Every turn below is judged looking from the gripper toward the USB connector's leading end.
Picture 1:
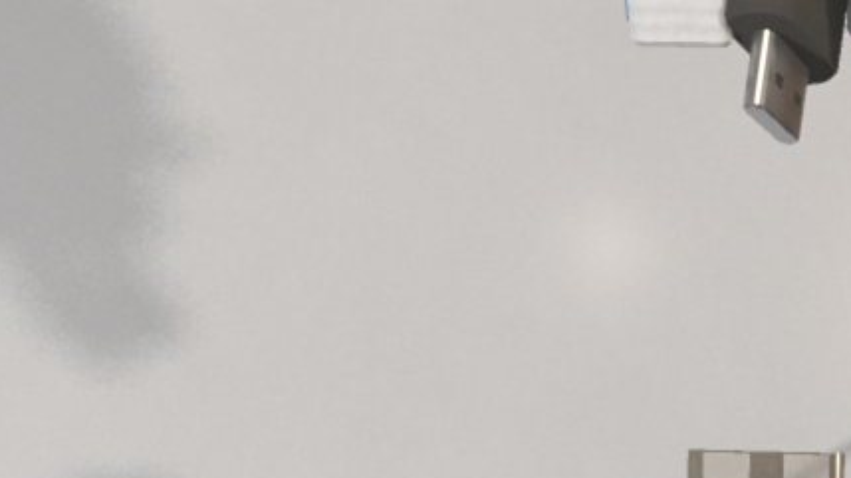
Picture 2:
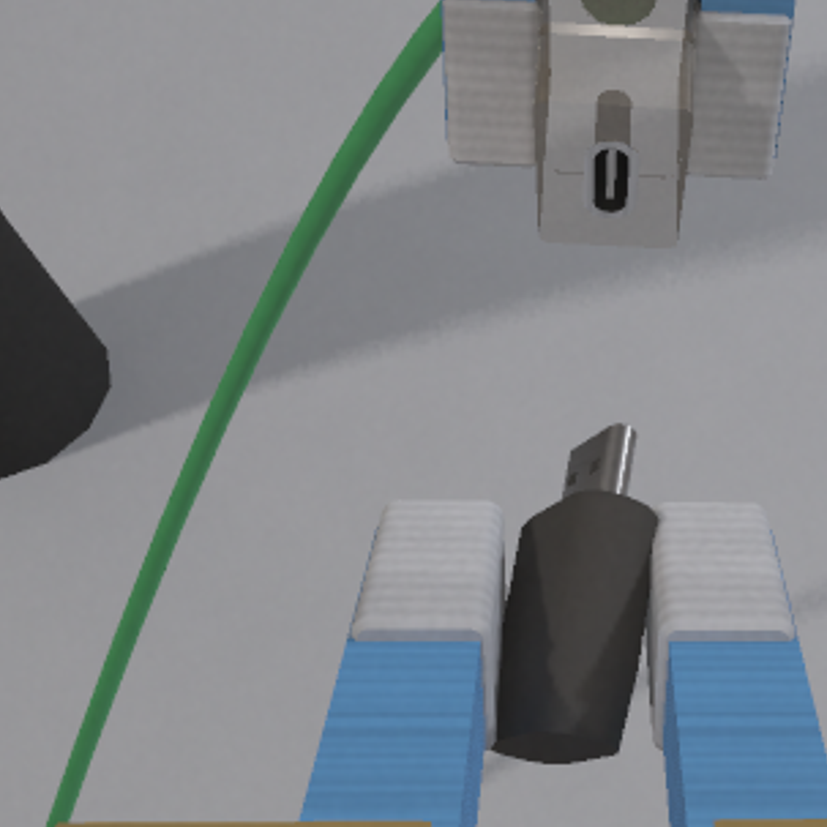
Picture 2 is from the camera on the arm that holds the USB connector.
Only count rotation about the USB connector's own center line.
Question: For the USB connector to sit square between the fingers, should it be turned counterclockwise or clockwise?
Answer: Counterclockwise
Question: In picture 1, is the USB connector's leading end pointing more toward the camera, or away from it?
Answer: Toward
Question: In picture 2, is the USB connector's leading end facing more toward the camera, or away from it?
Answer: Away
